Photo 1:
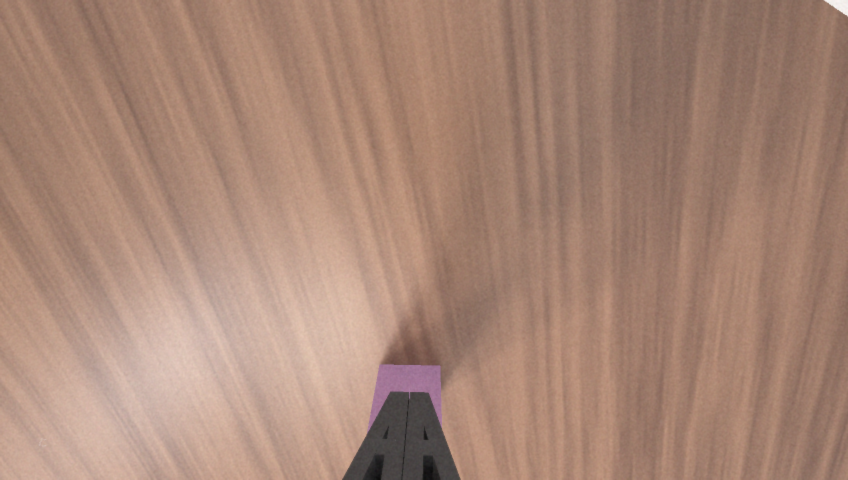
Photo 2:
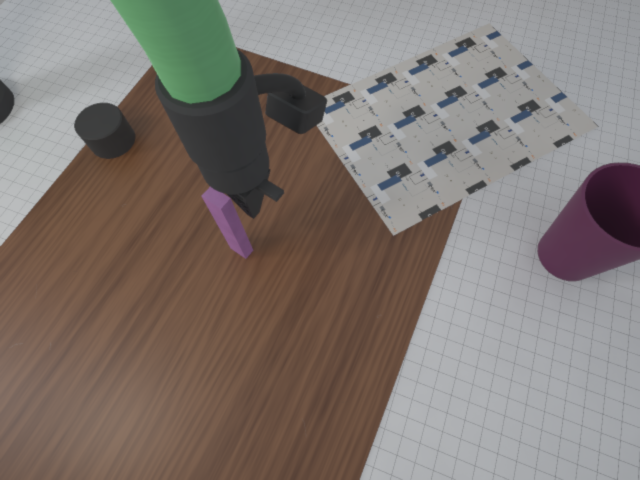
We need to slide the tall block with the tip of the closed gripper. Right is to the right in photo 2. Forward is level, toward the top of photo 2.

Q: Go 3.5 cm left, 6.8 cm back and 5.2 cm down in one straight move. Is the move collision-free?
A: No.
